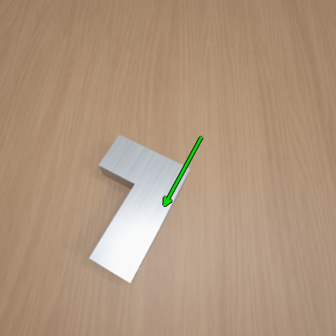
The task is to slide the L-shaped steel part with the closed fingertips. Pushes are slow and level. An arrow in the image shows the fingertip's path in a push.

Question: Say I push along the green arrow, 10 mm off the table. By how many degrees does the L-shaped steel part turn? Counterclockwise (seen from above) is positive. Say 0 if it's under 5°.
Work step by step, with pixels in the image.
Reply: The push goes from [201, 137] to [164, 204].
In the image, it goes mostly down.
The center of mass is at [139, 199].
The push's line passes right of the center of mass.
Pushing down, right of the center of mass, turns it clockwise.
Answer: -20
